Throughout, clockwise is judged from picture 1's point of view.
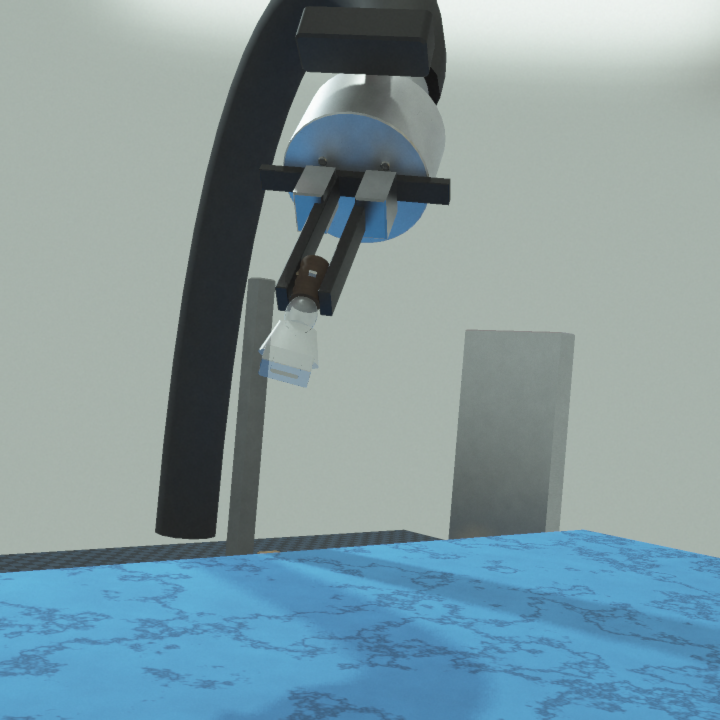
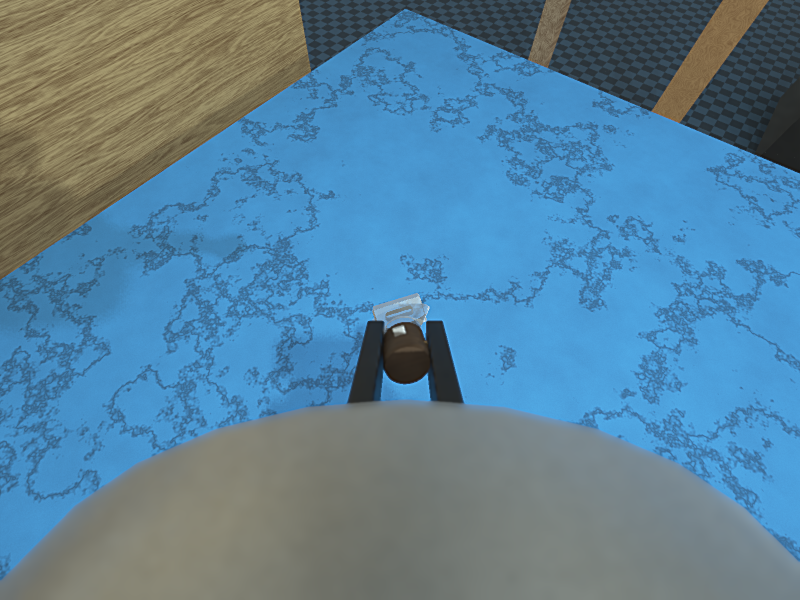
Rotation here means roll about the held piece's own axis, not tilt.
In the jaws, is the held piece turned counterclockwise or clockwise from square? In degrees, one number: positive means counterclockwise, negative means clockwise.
-16
